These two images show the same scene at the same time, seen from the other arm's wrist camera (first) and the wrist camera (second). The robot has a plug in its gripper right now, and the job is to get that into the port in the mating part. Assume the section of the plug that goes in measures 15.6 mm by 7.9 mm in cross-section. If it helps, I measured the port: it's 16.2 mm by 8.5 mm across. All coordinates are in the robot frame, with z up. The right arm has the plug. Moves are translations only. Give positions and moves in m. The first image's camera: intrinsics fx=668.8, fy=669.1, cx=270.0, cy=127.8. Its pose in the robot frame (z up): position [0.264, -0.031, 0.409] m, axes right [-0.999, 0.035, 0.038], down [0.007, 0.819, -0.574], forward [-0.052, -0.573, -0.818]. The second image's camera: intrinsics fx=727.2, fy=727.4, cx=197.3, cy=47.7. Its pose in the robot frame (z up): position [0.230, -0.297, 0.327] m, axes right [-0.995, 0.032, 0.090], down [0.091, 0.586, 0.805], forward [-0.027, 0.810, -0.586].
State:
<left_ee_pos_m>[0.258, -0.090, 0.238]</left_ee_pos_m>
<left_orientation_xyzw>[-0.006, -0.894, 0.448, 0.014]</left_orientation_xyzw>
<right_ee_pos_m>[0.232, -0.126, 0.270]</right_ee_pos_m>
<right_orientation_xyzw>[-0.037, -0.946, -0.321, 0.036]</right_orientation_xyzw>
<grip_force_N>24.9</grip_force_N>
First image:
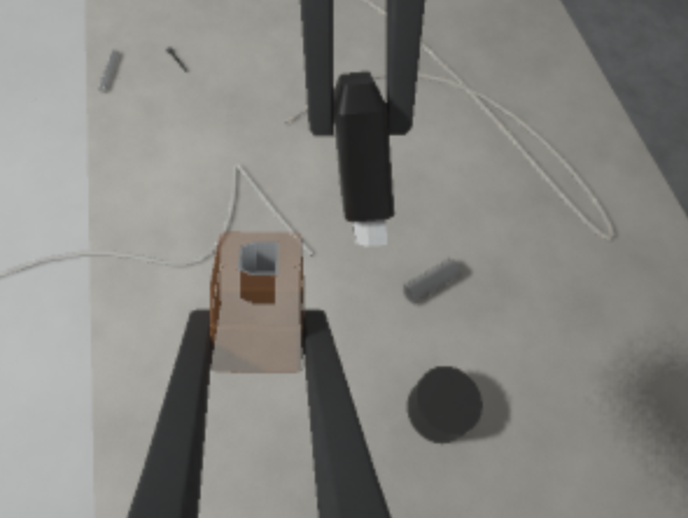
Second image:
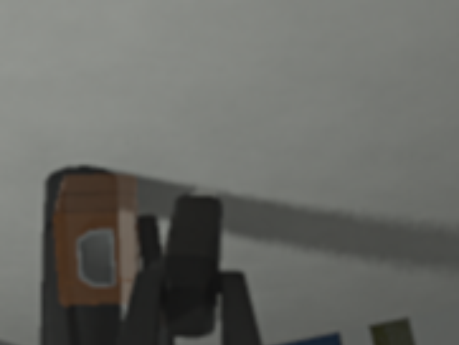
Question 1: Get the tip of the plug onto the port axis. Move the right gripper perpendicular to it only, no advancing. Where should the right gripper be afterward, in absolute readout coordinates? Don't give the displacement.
[0.262, -0.117, 0.277]
